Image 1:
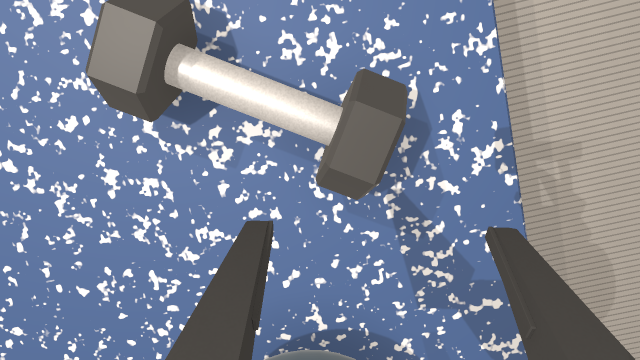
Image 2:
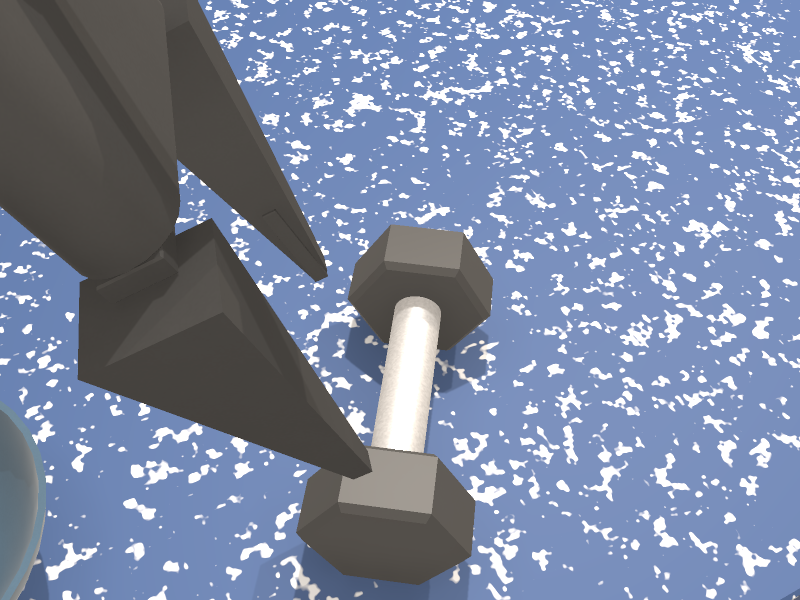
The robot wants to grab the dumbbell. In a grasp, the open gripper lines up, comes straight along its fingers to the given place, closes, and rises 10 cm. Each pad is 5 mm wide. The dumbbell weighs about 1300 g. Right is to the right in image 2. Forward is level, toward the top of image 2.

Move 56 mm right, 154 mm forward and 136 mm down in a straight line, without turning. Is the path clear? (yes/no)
no
